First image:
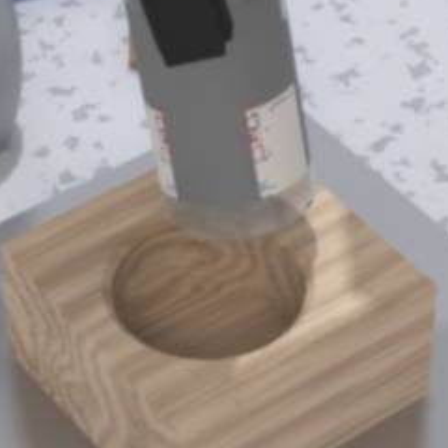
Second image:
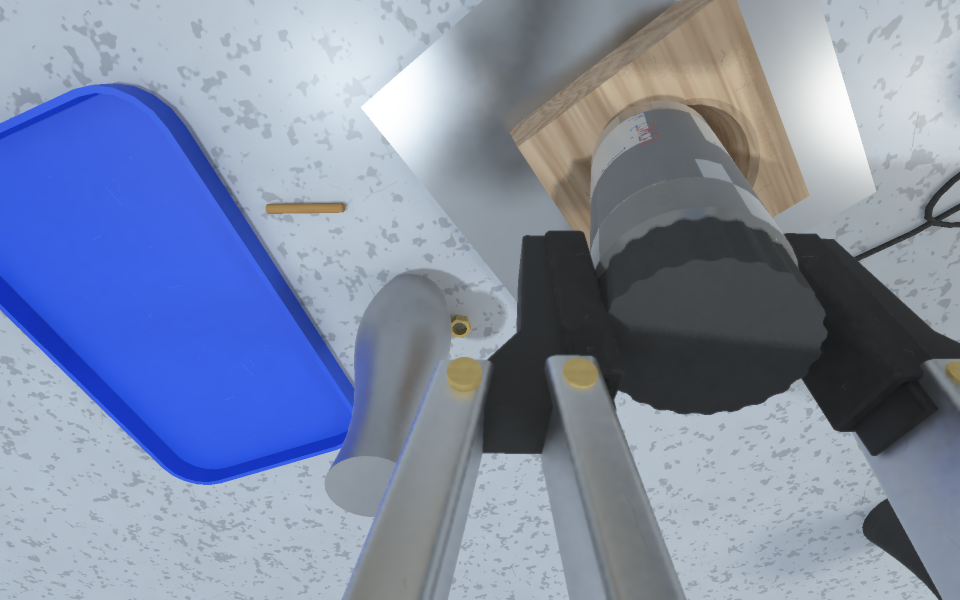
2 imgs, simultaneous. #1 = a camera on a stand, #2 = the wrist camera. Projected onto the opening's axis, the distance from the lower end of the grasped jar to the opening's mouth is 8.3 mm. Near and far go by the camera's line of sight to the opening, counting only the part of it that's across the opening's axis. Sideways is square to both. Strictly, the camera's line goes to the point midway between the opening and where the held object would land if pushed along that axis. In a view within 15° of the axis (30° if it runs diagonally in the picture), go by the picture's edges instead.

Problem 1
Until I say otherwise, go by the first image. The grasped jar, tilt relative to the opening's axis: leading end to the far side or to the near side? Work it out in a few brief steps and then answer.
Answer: If it were straight, the grasped jar would be seen about 47° from end-on
It's seen about 60° from end-on
Its rear end leans 60 - 47 = 13° to the far side, so its leading end points to the near side
=> Near side
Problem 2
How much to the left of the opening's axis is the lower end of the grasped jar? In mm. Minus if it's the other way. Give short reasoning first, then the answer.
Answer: Leading end at (242, 207), opening at (208, 282)
Gap along the axis ≈ 8.3 mm
Pushed straight in, it lands at (242, 233)
Its miss has a component of 33.6 px right
Scale that way ≈ 4.42 px/mm
Offset = 33.6 / 4.42 = 7.6 mm
=> -7.6
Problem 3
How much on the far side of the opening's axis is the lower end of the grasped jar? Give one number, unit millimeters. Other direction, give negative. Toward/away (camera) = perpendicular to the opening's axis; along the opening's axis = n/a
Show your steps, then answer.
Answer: The first image: leading end at (242, 207), opening at (208, 282)
The second image: leading end at (649, 159), opening at (684, 178)
Let g be the gap along the axis, d the offset away from the first image's camera, and s the offset to the right in the first image
s ≈ 7.6 mm
In the first image it looks 16.9 mm out along the axis: 0.71 g + 0.7 d - 0.01 s = 16.9
In the second image it looks -11.4 mm out along the axis: 0.47 g - 0.79 d - 0.39 s = -11.4
Solving: g = 8.4 mm, d = 15.7 mm
=> 15.7
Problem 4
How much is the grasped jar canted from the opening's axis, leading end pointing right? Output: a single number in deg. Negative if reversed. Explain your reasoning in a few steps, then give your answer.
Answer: Leading end at (242, 207)
30 mm back along its center line: (221, 91)
If it were straight, that would be at (242, 106)
The difference has a component of 20.9 px left
At about 4.57 px/mm, that's 20.9 / 4.57 = 4.6 mm
Its rear end leans asin(4.6 / 30) = 9° that way, so its leading end points right
=> 9
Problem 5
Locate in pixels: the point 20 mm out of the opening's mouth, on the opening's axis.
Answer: (207, 217)
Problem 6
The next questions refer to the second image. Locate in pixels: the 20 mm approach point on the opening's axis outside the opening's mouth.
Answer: (713, 194)
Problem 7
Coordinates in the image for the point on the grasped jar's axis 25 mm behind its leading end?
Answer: (659, 194)
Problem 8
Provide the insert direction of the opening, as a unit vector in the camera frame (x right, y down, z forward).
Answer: [-0.02, -0.48, 0.88]
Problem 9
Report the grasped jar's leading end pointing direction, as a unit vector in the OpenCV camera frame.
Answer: [0.20, -0.60, 0.78]
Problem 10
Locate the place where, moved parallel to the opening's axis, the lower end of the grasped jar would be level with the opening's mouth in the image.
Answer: (640, 154)
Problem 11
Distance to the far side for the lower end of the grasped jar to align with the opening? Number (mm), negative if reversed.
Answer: 17.4
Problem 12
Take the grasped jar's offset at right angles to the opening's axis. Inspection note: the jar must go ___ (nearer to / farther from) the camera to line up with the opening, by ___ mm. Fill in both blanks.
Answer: Farther from, 17.4 mm
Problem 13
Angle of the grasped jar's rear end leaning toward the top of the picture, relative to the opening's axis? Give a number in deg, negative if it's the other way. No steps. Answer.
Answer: -14
